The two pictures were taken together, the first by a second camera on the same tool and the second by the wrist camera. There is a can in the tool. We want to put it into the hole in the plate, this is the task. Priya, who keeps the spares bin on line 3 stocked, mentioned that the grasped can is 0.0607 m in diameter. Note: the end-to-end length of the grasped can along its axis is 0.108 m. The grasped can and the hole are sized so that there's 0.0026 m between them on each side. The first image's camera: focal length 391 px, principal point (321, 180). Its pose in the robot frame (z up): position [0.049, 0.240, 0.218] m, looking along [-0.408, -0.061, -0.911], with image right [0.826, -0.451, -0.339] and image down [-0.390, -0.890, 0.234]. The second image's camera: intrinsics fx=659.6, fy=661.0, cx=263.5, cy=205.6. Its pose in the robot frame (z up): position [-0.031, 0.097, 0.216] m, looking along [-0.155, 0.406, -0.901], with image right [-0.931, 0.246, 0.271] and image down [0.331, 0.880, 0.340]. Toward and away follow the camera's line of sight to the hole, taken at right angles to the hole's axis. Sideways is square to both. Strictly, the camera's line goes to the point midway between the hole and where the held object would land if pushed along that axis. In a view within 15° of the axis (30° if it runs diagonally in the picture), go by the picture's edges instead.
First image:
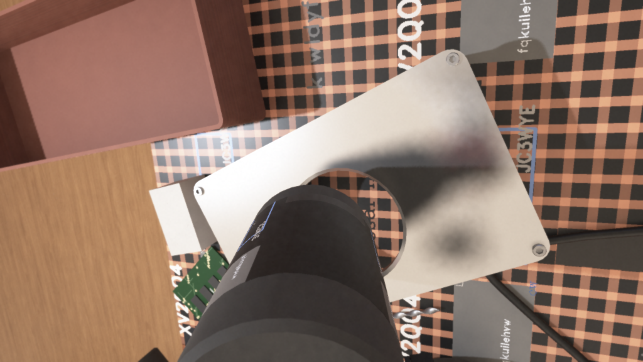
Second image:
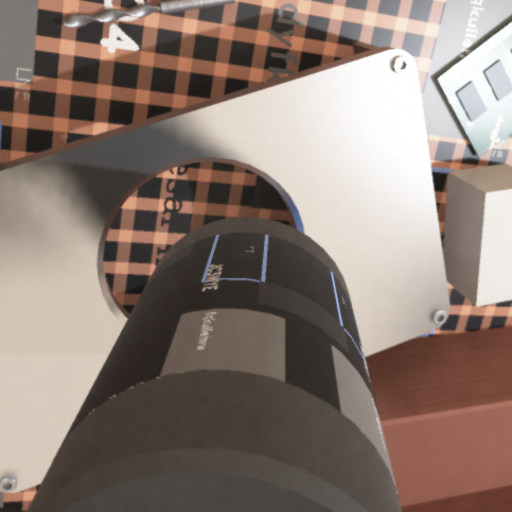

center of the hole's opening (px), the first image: (343, 228)
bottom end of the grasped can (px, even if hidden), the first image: (311, 242)
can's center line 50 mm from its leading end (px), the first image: (304, 298)
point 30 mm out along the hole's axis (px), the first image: (326, 249)
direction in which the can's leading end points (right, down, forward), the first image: [0.03, -0.27, 0.96]
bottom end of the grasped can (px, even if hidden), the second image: (247, 314)
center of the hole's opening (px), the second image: (205, 259)
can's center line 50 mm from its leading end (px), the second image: (235, 410)
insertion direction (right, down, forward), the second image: [-0.27, -0.34, 0.90]
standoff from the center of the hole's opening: 3.03 cm
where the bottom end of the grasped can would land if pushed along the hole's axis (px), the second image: (225, 270)
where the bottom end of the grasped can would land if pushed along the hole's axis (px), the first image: (331, 222)
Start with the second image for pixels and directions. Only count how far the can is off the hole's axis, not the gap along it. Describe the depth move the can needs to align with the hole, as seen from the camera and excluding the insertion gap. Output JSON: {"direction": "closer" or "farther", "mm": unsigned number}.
{"direction": "closer", "mm": 6.8}
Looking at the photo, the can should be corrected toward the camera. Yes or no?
Yes
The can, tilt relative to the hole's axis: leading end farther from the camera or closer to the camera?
farther
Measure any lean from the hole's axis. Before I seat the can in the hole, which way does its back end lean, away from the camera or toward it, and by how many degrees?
Toward the camera, by 11.6 degrees.
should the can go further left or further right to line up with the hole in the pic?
further left
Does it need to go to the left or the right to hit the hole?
left
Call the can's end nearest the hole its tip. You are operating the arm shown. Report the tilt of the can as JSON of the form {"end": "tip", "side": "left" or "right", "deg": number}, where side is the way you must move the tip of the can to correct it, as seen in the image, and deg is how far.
{"end": "tip", "side": "left", "deg": 14.0}
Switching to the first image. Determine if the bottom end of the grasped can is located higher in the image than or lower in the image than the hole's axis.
higher
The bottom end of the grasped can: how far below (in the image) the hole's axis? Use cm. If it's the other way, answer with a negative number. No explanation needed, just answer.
-0.30
